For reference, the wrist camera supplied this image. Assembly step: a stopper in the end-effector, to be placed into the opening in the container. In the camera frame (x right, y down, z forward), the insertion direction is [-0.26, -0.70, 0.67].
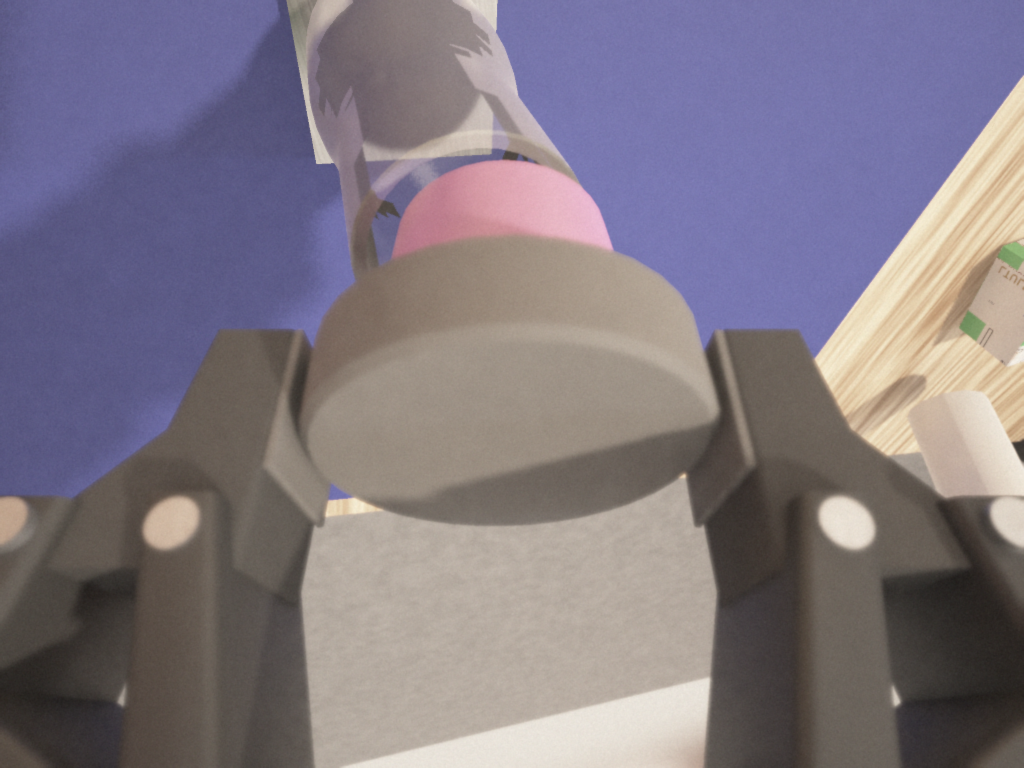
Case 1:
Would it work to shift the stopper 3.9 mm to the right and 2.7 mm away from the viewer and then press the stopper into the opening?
No. That move goes the wrong way. Tilt the stopper's back end 15° to the right and 6° toward the viewer, pivoting on its leading end. Shift the stopper 3.9 mm to the left and 2.7 mm away from the viewer. Then guide it straight in.
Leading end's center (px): [502, 250]
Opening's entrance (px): [475, 253]
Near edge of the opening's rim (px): [433, 159]
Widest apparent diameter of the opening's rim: 215 px
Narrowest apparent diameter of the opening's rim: 181 px
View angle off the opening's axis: 35°
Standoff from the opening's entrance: 5.6 mm
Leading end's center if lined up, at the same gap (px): [483, 274]
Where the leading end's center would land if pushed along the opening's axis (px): [492, 230]
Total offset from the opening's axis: 4.7 mm
